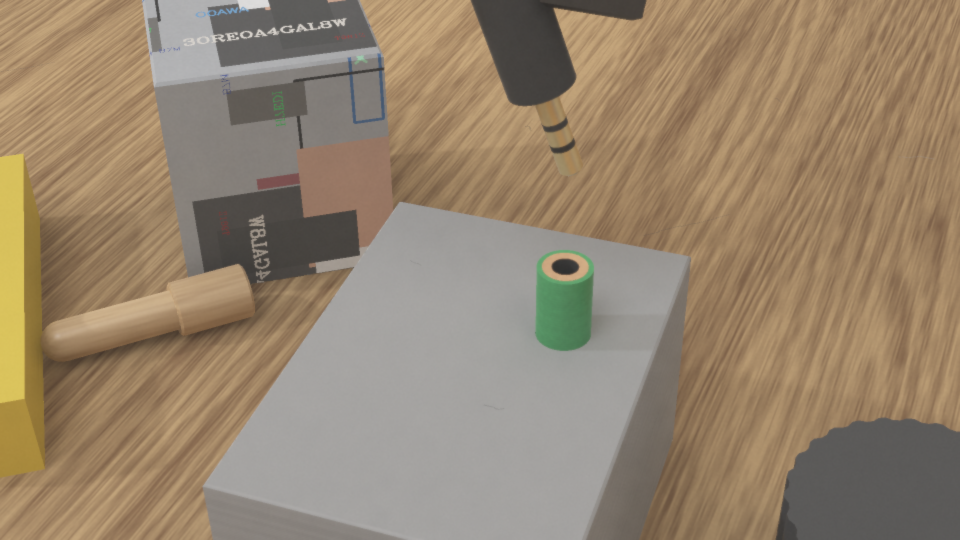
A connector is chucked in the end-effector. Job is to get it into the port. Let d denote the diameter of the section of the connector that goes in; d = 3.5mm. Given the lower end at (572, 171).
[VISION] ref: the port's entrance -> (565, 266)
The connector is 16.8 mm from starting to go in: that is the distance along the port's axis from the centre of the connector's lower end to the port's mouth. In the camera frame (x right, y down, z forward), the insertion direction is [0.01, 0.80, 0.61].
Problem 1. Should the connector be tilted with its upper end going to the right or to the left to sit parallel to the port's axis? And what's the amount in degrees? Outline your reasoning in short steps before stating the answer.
Lower end at (572, 171)
20 mm back along its center line: (527, 47)
If it were straight, that would be at (576, 42)
The difference has a component of 48.6 px to the left
At about 7.63 px/mm, that's 48.6 / 7.63 = 6.4 mm
Its upper end leans asin(6.4 / 20) = 19° that way, so its lower end points to the right
So: right, 19°
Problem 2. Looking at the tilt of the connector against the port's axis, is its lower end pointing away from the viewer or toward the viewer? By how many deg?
toward, 1°
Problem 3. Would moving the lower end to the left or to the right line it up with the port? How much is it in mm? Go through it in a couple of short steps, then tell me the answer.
Lower end at (572, 171), port at (565, 266)
Gap along the axis ≈ 16.8 mm
Pushed straight in, it lands at (568, 267)
Its miss has a component of 3.6 px to the right
Scale that way ≈ 6.81 px/mm
Offset = 3.6 / 6.81 = 0.5 mm
So: left, 0.5 mm
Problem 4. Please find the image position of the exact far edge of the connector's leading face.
(572, 166)
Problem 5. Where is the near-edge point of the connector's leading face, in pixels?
(571, 175)
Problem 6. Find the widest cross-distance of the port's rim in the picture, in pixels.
28 px
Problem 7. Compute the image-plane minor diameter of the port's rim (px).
17 px
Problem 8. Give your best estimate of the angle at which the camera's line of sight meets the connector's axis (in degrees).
60°
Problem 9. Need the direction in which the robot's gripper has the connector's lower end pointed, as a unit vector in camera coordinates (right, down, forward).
[0.33, 0.77, 0.54]
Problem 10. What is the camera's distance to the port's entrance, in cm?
20.1 cm
